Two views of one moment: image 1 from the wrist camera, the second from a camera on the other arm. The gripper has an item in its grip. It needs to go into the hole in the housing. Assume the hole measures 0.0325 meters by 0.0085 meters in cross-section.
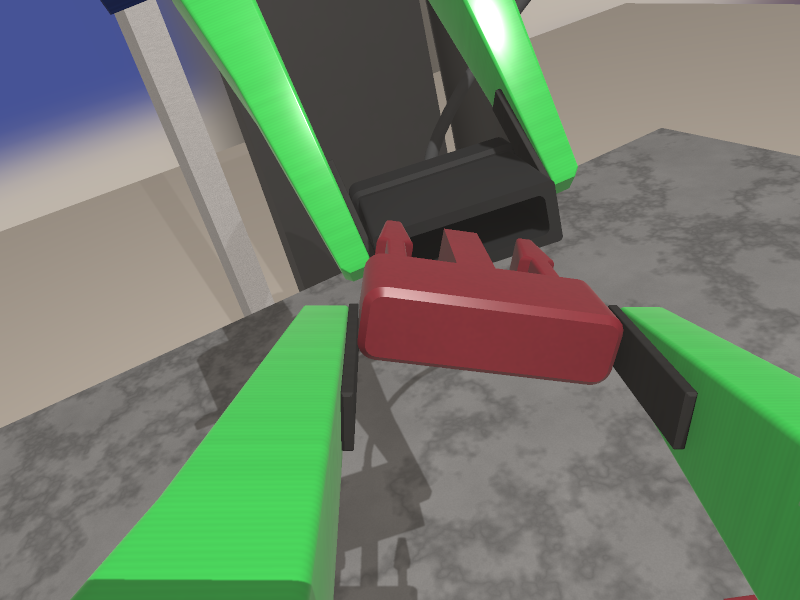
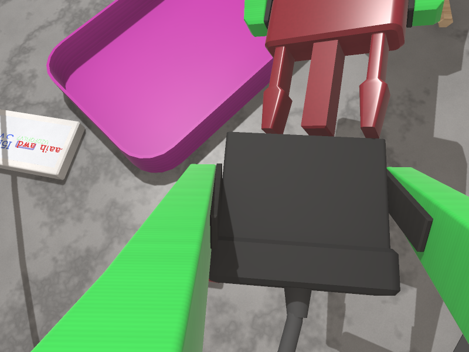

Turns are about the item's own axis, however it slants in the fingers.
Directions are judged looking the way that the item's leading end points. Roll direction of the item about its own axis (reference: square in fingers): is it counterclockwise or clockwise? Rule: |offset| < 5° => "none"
clockwise

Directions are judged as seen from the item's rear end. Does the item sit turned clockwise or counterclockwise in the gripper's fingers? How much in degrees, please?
clockwise, 7°

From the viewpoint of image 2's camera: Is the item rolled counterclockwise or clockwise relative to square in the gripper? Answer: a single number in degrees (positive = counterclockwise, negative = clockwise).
+7

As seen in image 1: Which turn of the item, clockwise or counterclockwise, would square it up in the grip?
counterclockwise
